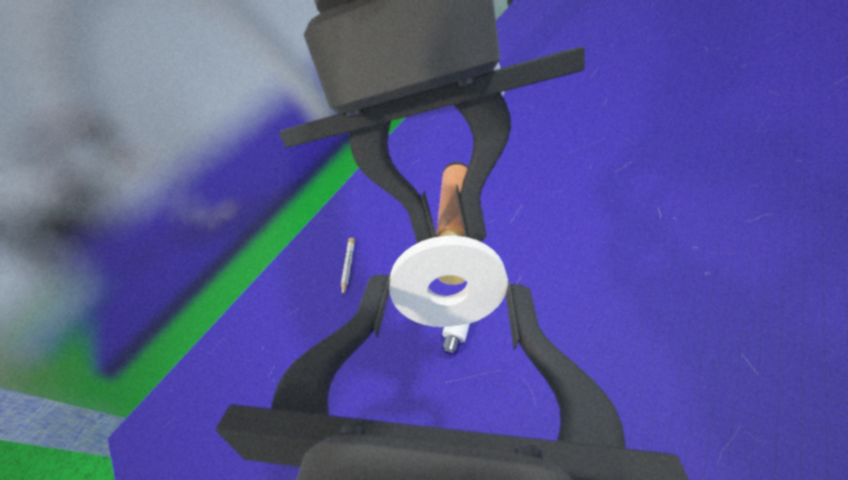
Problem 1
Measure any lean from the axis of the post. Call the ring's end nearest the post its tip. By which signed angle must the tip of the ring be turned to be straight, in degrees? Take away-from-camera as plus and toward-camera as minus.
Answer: -5°
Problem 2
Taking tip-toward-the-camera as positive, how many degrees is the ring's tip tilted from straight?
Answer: -5 degrees
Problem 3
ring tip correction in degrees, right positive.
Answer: 7
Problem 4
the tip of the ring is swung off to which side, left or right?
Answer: left
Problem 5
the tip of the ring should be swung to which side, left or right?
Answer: right
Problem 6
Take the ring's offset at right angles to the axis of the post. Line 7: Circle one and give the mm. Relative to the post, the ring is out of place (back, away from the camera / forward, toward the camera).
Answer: Back, away from the camera, 0.9 mm
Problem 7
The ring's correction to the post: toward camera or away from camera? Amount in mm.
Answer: Toward camera, 0.9 mm.
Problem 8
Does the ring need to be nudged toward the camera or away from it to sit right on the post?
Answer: Toward it
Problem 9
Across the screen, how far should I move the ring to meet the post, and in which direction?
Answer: 1.6 mm to the right
